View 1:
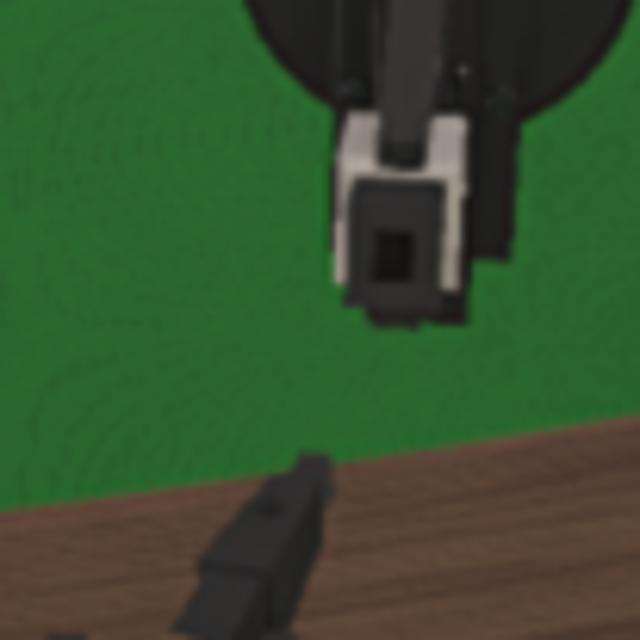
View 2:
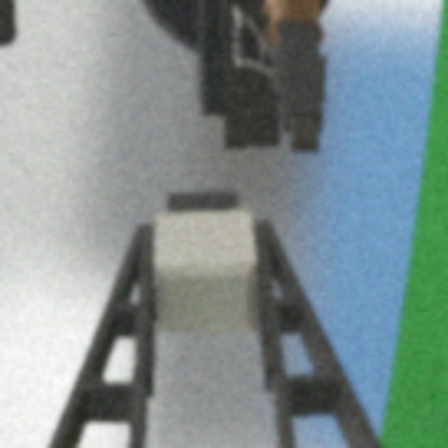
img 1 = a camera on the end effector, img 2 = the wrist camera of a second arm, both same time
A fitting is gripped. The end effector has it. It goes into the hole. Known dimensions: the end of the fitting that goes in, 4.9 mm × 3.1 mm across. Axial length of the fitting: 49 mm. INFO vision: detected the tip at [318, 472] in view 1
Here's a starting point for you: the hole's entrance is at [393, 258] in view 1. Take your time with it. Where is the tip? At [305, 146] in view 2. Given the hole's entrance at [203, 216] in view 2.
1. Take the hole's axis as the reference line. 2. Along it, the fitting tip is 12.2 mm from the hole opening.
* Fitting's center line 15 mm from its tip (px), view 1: [268, 557]
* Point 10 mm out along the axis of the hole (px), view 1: [387, 300]
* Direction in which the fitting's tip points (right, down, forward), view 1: [0.36, -0.38, 0.85]
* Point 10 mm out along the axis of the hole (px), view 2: [202, 186]
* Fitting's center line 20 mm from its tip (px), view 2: [300, 78]
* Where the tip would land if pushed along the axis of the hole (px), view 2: [313, 182]
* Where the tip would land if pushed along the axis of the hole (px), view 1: [330, 413]
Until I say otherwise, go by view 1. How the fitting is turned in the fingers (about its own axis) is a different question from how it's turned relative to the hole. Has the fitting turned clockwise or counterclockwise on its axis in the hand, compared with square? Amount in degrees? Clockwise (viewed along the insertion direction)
Hard to tell from this view: probably between 20° clockwise and 10° counterclockwise. A closer look or another angle would help.
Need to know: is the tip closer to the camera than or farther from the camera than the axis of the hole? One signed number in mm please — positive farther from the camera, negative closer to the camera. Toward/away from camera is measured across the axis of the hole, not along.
18.7
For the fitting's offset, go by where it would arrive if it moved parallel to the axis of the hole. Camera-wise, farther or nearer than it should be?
Farther
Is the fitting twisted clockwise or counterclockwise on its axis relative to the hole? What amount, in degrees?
Hard to tell from this view: probably between 22° clockwise and 8° counterclockwise. I'd look again from closer, or from another side.
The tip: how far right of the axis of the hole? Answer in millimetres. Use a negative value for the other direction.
-3.6
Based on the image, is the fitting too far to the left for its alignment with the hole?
Yes
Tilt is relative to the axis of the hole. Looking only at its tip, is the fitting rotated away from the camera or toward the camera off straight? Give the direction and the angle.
Toward the camera, 5°
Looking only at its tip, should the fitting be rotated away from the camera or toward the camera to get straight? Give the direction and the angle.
Away from the camera, 5°
